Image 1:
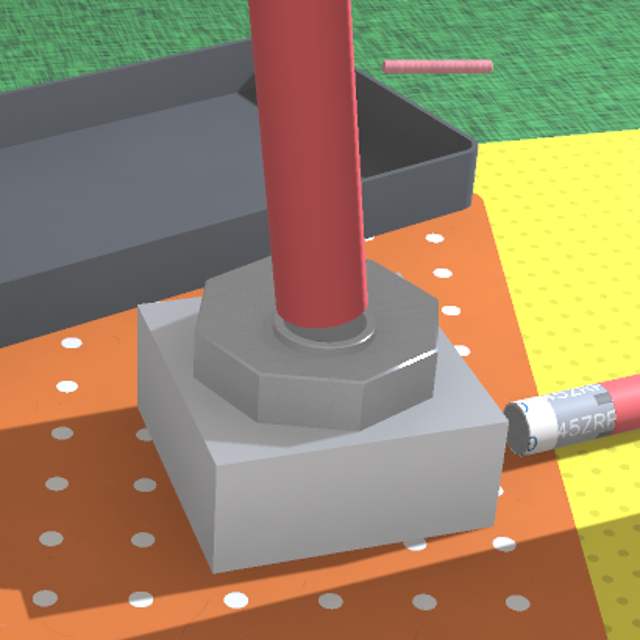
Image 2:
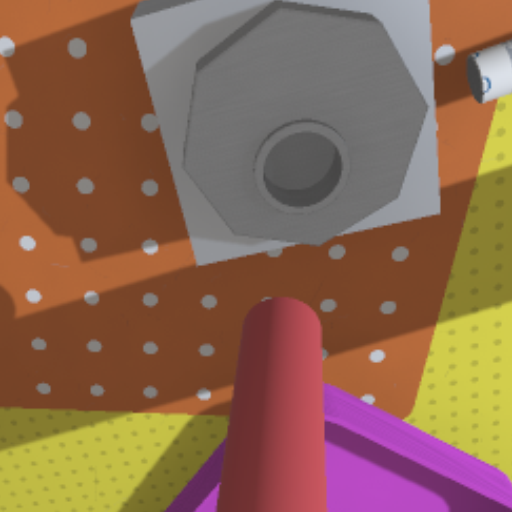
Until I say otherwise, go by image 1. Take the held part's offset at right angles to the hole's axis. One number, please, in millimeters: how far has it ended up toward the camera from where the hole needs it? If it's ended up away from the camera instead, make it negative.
+42.8 mm

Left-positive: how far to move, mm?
-1.2 mm

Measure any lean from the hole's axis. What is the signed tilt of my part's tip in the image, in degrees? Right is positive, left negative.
7°
